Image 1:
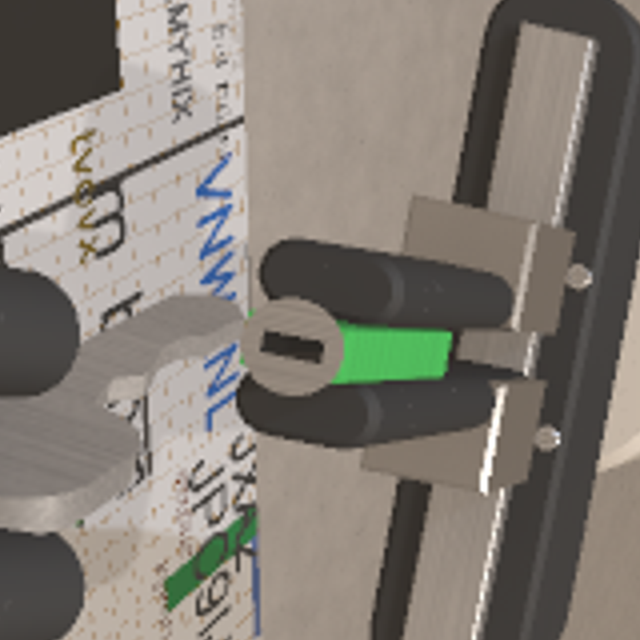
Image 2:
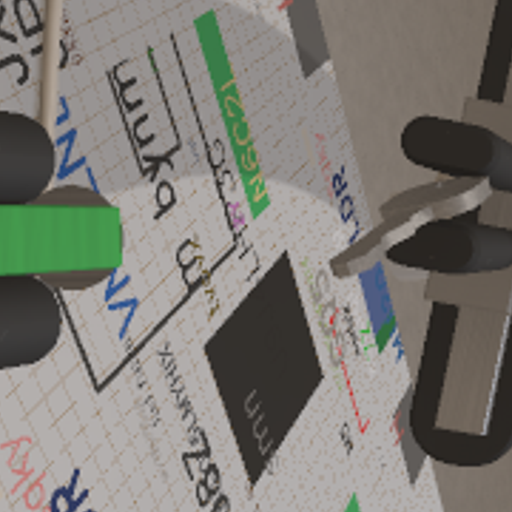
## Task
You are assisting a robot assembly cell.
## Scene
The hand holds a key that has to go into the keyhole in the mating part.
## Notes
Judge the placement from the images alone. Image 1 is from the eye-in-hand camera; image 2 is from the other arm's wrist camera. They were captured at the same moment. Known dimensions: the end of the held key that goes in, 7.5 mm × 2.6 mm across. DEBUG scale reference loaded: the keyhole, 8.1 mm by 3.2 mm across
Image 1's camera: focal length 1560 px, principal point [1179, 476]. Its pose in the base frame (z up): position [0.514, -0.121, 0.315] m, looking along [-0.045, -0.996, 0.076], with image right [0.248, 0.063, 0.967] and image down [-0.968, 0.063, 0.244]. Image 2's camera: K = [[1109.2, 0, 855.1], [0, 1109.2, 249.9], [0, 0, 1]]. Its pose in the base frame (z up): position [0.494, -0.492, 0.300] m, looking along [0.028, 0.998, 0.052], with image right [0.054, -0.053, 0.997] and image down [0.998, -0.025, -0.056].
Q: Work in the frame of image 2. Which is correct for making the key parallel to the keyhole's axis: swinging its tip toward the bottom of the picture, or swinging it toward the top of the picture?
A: Up
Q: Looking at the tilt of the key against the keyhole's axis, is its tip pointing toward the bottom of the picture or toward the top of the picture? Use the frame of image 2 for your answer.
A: Down
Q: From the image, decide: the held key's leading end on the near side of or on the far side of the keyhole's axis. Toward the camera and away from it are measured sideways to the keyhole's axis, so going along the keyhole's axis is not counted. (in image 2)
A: Near side
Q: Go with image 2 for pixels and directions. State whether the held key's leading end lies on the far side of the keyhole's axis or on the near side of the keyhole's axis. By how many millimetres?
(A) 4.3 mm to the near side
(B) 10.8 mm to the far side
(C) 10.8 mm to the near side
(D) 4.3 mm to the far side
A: C
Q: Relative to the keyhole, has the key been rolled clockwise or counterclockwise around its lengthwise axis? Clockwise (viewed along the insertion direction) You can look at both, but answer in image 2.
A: Clockwise
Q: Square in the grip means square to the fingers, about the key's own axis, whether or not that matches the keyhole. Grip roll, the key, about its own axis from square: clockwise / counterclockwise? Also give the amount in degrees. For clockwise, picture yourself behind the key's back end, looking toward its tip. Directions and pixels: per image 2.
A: Clockwise, 22°
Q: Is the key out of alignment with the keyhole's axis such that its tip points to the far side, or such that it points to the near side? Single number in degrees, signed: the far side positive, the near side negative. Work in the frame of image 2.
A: 1
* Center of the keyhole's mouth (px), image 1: [292, 347]
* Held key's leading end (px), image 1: [223, 309]
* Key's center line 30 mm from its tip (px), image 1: [62, 400]
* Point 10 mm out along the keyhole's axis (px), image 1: [260, 347]
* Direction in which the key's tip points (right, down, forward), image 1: [-0.08, -0.38, 0.92]
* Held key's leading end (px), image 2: [342, 270]
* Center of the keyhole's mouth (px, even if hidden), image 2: [71, 237]
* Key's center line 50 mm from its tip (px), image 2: [451, 188]
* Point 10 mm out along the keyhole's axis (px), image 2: [125, 236]
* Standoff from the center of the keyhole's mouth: 48.3 mm
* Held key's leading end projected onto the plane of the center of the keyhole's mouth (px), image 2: [158, 288]
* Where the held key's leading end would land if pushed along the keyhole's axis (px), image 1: [385, 317]
